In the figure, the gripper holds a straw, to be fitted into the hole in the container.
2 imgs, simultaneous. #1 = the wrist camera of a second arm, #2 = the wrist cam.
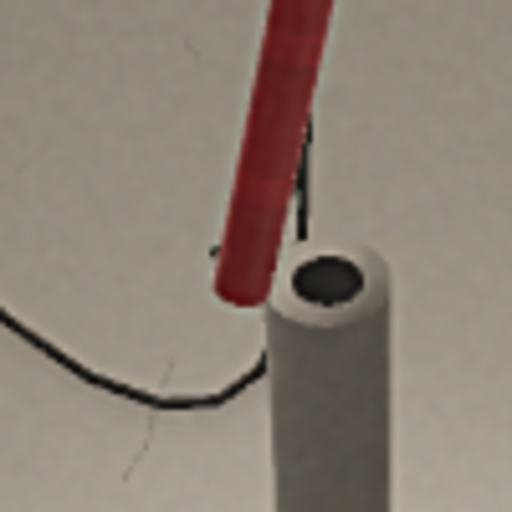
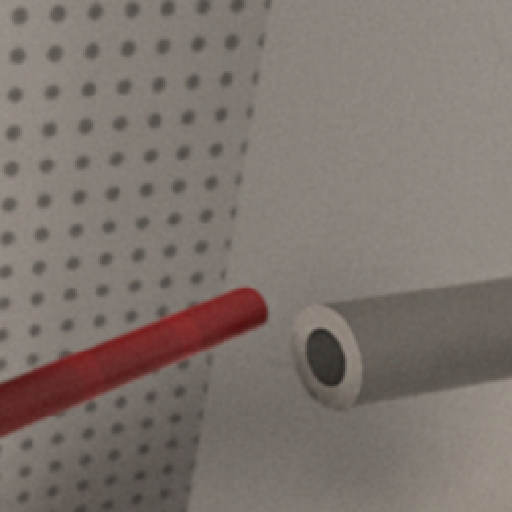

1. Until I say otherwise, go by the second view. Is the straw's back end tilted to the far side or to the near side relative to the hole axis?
near side
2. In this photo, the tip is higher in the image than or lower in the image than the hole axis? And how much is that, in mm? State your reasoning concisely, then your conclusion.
Tip at (250, 307), hole at (325, 357)
Gap along the axis ≈ 3.9 mm
Pushed straight in, it lands at (279, 302)
Its miss has a component of 60.7 px toward the top of the picture
Scale that way ≈ 8.93 px/mm
Offset = 60.7 / 8.93 = 6.8 mm
So: higher, 6.8 mm
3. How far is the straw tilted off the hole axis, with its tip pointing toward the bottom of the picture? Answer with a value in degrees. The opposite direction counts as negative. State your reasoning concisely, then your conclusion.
Tip at (250, 307)
30 mm back along its center line: (42, 392)
If it were straight, that would be at (10, 342)
The difference has a component of 55.2 px toward the bottom of the picture
At about 9.6 px/mm, that's 55.2 / 9.6 = 5.8 mm
Its back end leans asin(5.8 / 30) = 11° that way, so its tip points toward the top of the picture
So: -11
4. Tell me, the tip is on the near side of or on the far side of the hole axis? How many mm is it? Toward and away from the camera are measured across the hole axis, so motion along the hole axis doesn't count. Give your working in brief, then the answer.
The second view: tip at (250, 307), hole at (325, 357)
The first view: tip at (241, 289), hole at (327, 280)
Let g be the gap along the axis, d the offset away from the second view's camera, and s the offset downward in the second view
s ≈ -6.8 mm
In the second view it looks 6.5 mm out along the axis: 0.81 g + 0.59 d + 0.02 s = 6.5
In the first view it looks -0.6 mm out along the axis: 0.73 g - 0.68 d - 0.09 s = -0.6
Solving: g = 3.9 mm, d = 5.9 mm
So: far side, 5.9 mm
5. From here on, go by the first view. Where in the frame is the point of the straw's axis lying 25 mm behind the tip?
(293, 38)
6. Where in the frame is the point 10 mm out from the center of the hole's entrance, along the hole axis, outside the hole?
(325, 195)
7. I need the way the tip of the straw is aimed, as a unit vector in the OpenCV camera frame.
[-0.19, 0.86, 0.47]
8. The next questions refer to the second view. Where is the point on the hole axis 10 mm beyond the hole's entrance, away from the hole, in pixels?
(246, 370)
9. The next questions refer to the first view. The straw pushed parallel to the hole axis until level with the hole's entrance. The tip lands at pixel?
(243, 322)
